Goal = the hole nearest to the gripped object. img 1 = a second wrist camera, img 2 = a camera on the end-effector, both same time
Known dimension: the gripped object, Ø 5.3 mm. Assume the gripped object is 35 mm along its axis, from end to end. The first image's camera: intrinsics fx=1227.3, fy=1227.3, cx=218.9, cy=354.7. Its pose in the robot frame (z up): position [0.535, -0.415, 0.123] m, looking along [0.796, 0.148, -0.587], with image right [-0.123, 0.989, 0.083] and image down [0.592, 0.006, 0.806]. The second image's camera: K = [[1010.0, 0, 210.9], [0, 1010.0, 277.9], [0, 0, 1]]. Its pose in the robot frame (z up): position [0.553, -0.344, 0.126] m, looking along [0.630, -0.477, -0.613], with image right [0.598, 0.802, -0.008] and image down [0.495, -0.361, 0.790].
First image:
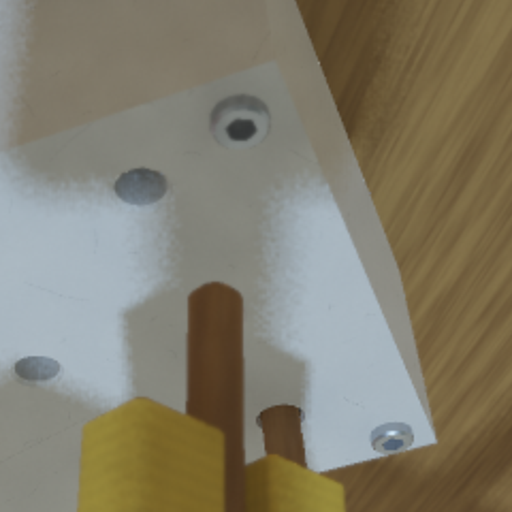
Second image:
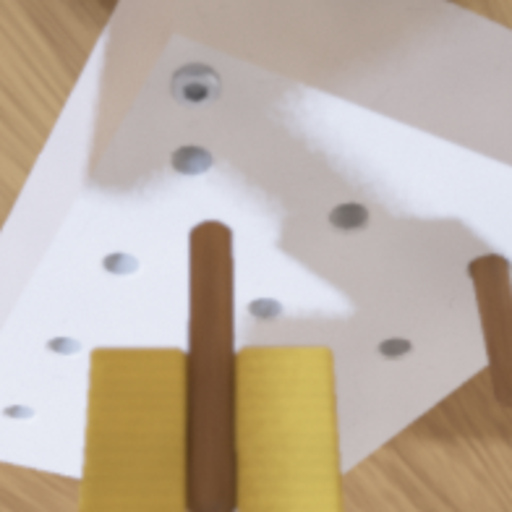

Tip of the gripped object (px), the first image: (215, 291)
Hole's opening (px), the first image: (141, 190)
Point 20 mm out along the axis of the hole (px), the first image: (150, 342)
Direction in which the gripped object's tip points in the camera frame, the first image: [0.00, -0.86, 0.51]
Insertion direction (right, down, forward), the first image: [-0.08, -0.81, 0.59]
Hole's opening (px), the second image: (191, 163)
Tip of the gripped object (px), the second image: (211, 226)
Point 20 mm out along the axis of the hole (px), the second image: (188, 284)
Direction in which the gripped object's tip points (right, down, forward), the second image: [0.00, -0.86, 0.51]
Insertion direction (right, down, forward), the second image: [0.01, -0.79, 0.61]
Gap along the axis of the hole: 16 mm
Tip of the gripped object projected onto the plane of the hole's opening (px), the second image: (212, 127)
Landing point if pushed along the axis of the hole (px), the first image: (202, 168)

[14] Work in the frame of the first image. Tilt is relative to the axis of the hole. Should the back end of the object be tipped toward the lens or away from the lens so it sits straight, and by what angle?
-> Toward the lens, 6°

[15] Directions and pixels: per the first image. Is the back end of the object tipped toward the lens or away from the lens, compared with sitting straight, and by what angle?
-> Away from the lens, 6°

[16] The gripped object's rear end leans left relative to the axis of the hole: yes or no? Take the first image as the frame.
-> Yes

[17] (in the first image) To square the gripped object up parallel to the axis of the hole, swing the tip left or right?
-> Left

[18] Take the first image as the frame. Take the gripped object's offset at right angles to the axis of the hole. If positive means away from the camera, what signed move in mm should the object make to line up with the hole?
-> +3 mm

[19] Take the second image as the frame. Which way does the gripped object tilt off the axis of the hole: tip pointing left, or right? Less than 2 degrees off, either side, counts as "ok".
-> ok

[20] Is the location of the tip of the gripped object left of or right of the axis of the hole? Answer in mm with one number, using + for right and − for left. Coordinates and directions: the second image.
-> 3
